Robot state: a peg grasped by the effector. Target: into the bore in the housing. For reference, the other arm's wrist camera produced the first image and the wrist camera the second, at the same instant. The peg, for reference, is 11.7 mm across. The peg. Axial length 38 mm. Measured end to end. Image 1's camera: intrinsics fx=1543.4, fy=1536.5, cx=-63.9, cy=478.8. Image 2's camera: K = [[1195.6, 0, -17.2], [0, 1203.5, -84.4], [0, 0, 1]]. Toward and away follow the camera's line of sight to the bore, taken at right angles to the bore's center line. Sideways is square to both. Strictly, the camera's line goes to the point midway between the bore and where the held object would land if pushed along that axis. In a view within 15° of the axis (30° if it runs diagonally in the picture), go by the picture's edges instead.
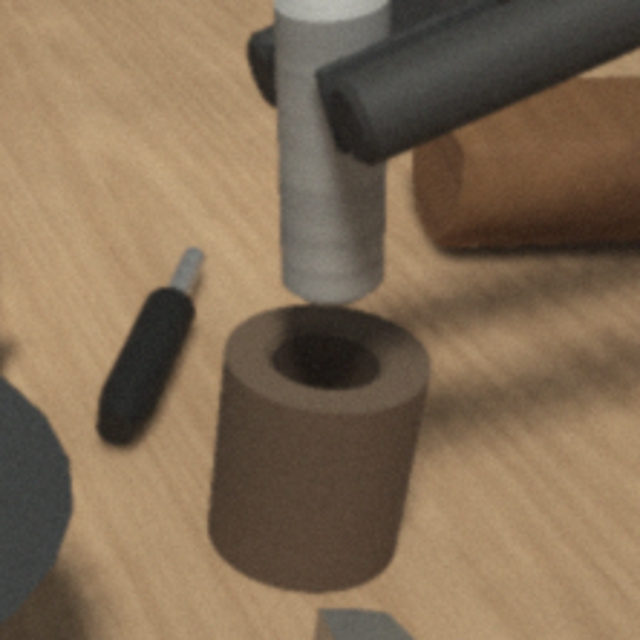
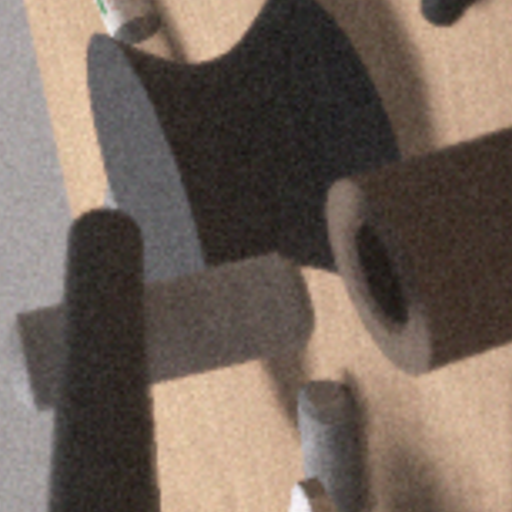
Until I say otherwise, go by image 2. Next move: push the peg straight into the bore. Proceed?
Not yet. Tilt the peg's rear end 5° down in the image and 6° toward the camera, pivoting on its tip. Then slide it straight in.
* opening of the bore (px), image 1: (326, 356)
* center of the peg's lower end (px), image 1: (332, 288)
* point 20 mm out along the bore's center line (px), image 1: (348, 208)
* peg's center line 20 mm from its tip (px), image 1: (332, 135)
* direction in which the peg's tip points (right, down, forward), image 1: [0.16, 0.77, 0.62]
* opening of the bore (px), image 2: (375, 276)
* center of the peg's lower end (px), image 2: (304, 296)
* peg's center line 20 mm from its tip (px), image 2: (149, 333)
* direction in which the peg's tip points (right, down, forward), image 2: [0.97, -0.22, 0.02]
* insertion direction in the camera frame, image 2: [0.96, -0.26, 0.15]
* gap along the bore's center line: 0.009 m
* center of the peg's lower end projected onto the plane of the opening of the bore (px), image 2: (373, 273)
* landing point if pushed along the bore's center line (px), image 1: (322, 356)
